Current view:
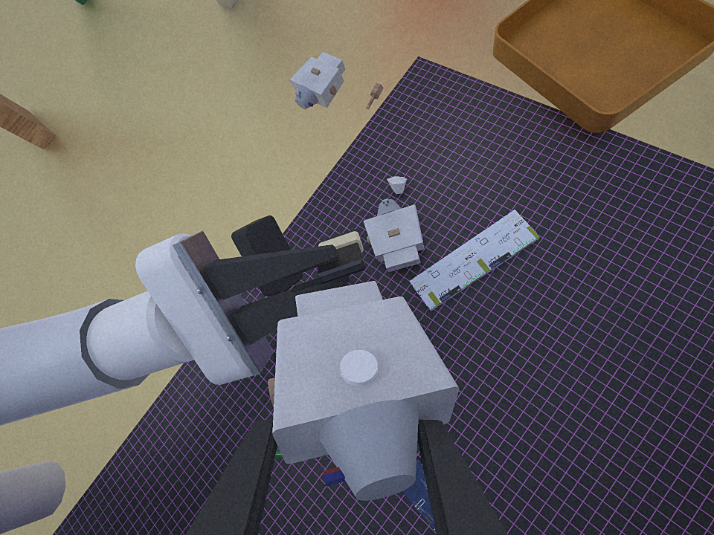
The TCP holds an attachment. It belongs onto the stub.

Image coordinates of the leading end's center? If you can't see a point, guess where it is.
[337, 300]
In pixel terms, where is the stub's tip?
[341, 272]
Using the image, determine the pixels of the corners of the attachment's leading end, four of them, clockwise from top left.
[294, 295], [375, 279], [375, 305], [300, 320]
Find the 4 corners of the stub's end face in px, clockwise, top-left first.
[319, 276], [360, 262], [363, 269], [321, 283]
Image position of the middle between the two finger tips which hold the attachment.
[348, 424]
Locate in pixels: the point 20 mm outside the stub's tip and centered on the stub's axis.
[342, 287]
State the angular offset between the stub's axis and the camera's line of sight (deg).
19
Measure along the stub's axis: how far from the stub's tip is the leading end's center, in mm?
29.8 mm
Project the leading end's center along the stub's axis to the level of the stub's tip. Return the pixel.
[337, 277]
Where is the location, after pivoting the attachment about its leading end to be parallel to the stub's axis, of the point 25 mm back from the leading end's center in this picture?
[337, 327]
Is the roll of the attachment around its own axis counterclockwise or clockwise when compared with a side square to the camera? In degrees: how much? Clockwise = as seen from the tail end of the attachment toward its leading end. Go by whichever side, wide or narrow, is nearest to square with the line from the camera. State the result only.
6° clockwise
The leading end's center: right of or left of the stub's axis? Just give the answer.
Left
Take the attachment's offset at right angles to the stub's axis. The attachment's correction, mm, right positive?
2.3 mm
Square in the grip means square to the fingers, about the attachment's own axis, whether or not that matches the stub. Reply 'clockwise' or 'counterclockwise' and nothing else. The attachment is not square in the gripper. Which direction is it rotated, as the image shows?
counterclockwise
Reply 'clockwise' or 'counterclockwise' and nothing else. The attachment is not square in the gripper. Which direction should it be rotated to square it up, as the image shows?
clockwise
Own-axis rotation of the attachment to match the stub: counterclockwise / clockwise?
Counterclockwise
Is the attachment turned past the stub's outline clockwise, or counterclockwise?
clockwise
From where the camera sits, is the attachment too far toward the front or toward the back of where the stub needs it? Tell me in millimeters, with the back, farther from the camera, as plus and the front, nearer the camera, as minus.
+2.5 mm
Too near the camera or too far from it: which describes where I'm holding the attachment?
Too far from it.
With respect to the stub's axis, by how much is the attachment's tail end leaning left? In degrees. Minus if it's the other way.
-9
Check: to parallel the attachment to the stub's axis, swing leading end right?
Yes
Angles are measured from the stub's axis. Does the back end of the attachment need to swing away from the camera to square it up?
No
